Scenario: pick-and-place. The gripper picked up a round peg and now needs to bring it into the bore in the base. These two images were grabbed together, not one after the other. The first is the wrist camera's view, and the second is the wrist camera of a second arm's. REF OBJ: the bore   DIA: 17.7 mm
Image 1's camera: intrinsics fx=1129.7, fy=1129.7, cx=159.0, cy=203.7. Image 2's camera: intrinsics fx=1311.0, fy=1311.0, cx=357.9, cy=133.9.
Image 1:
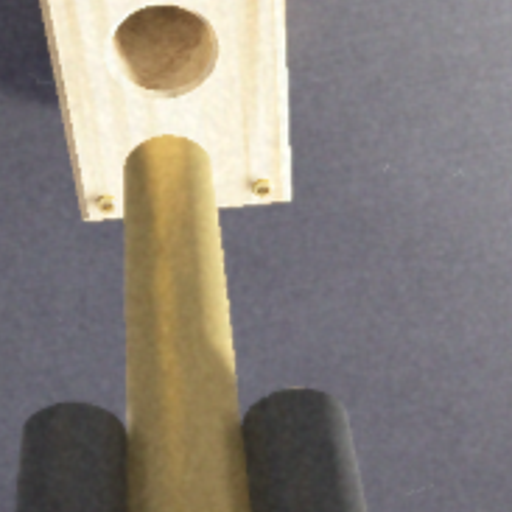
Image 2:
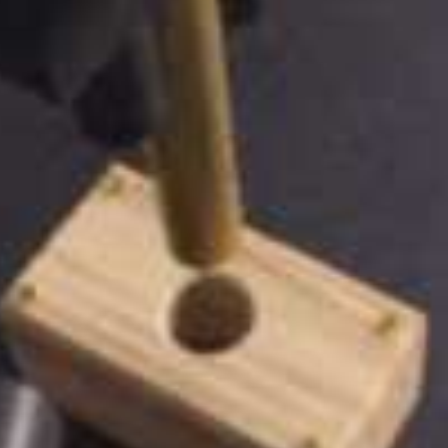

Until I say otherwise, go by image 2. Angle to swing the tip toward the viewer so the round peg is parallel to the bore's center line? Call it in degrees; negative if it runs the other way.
0

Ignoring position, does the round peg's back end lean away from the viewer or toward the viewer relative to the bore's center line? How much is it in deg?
0 deg
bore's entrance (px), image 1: (161, 51)
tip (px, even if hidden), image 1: (167, 166)
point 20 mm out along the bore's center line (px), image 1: (166, 119)
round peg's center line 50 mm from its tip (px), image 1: (183, 422)
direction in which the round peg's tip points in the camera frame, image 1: [-0.03, -0.64, 0.77]
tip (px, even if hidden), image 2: (203, 240)
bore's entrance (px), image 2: (207, 313)
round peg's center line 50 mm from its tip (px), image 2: (175, 60)
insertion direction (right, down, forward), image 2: [-0.01, 0.60, 0.80]
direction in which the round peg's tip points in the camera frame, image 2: [-0.01, 0.60, 0.80]
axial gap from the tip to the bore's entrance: 29.3 mm
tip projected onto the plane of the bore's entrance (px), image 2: (216, 319)
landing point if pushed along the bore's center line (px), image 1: (160, 63)
